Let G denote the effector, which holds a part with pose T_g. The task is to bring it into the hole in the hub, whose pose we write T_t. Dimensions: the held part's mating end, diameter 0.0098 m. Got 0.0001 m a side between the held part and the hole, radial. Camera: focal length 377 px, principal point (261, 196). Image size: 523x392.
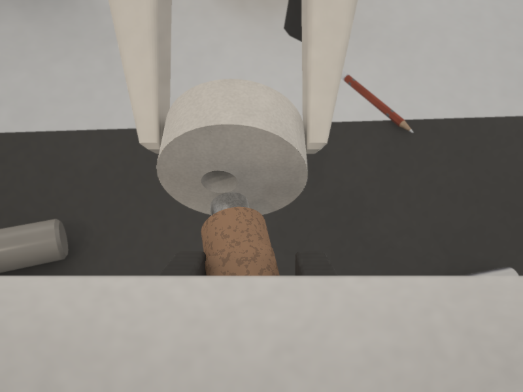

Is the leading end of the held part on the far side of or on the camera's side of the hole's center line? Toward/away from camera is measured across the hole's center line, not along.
Camera's side
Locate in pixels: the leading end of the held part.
(228, 202)
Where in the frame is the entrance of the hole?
(219, 182)
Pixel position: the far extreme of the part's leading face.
(227, 212)
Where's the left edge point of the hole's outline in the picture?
(201, 180)
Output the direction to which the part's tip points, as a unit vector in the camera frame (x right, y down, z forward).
[-0.20, -0.81, 0.55]
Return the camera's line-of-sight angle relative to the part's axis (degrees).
57°
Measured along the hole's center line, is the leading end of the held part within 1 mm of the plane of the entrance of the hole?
No
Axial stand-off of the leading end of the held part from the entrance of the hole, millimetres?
8.1 mm
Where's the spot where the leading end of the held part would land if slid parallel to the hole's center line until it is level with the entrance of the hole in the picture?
(230, 177)
